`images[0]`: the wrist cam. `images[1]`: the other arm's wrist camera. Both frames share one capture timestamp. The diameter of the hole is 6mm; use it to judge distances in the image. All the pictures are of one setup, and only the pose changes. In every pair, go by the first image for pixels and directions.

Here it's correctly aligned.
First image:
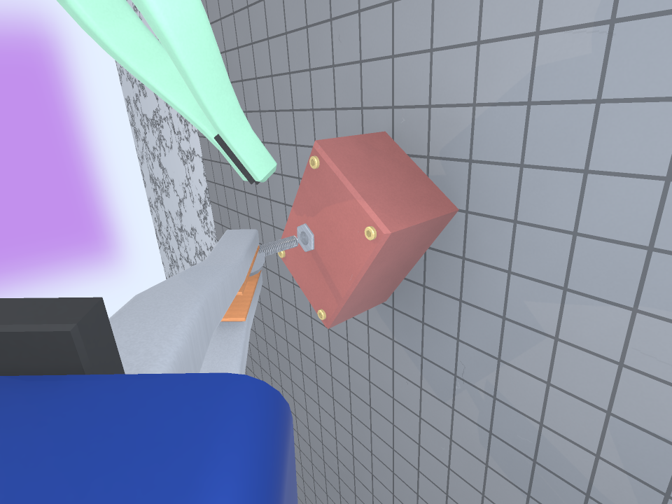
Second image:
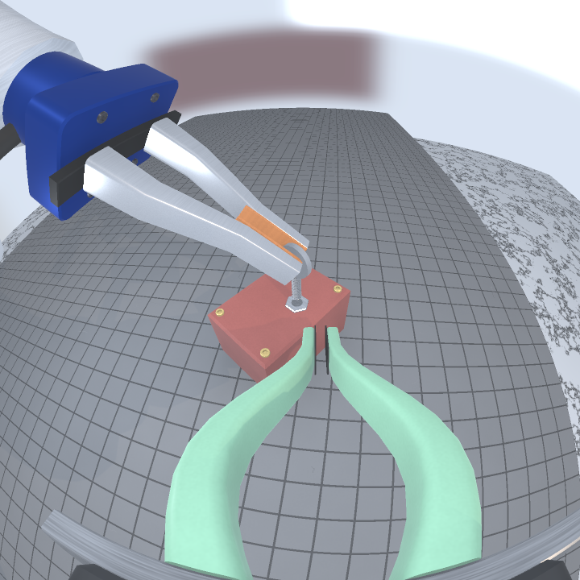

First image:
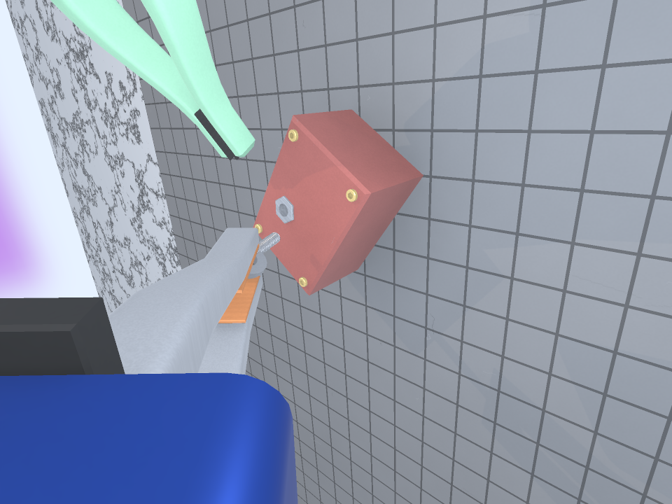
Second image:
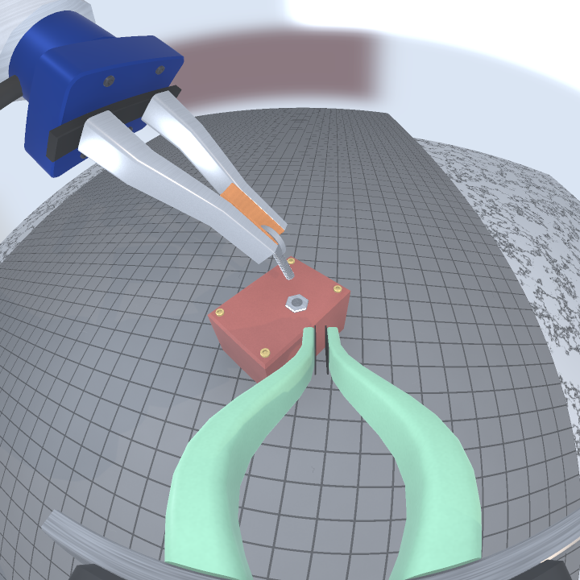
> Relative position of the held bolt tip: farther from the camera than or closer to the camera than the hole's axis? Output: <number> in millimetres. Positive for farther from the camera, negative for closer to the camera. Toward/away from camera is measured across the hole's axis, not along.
-1
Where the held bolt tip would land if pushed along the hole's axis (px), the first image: (292, 231)
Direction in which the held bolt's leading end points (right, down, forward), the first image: [0.36, -0.37, 0.85]

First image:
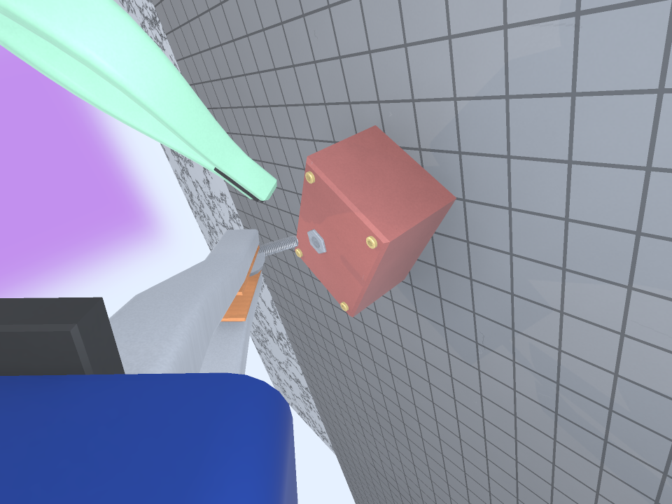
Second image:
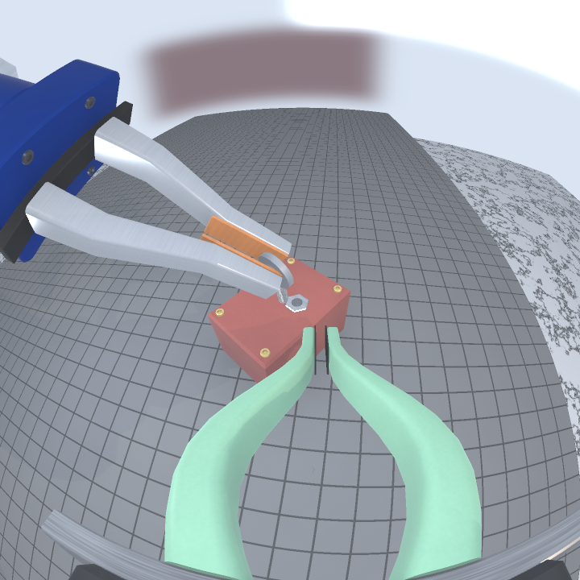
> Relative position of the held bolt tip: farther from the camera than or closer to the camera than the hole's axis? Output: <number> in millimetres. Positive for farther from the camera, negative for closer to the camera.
-9
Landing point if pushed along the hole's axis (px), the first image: (317, 228)
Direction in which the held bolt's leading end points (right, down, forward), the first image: [0.78, -0.27, 0.57]

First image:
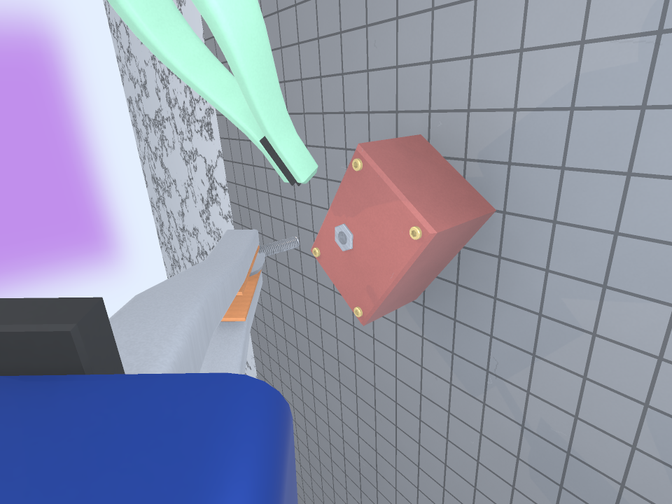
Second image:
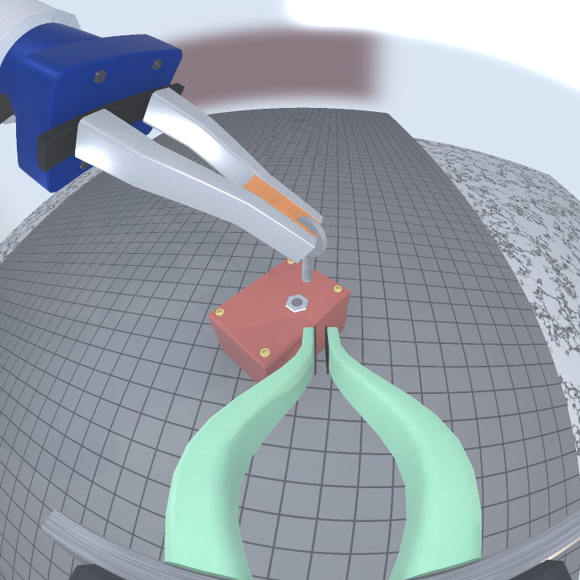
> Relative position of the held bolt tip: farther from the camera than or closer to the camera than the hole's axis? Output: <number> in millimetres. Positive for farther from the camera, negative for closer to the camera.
4
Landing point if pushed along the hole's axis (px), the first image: (334, 230)
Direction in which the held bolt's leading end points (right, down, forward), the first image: [0.80, -0.25, 0.55]

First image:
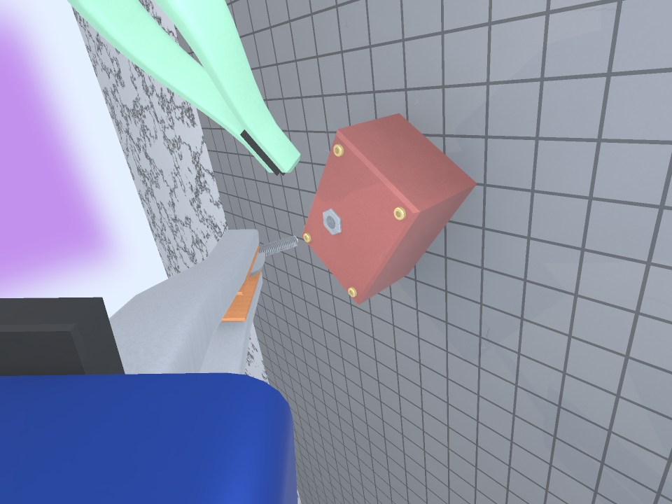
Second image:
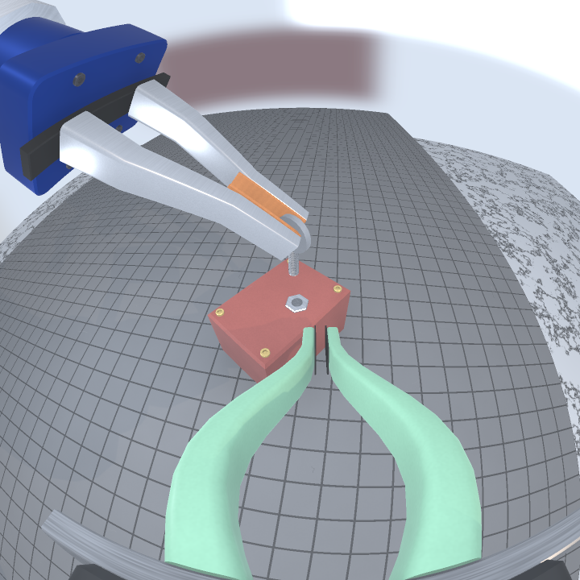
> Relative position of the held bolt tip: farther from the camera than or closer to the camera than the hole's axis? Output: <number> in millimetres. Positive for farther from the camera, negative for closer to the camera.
-1
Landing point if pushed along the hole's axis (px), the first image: (332, 224)
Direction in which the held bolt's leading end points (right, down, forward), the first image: [0.78, -0.27, 0.57]

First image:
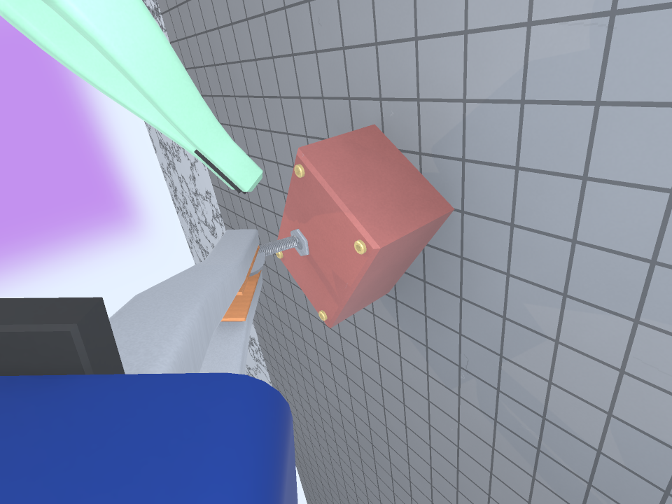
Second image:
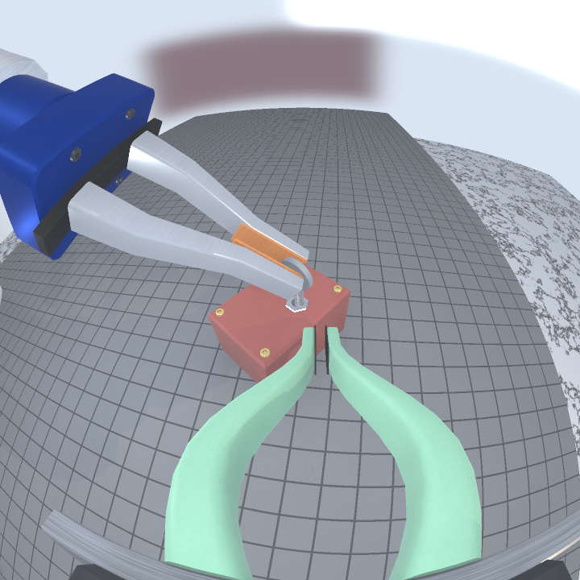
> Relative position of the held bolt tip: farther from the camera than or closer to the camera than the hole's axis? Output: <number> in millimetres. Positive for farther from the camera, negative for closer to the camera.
1
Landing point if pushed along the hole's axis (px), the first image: (296, 240)
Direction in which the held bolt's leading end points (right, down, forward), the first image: [0.78, -0.27, 0.57]
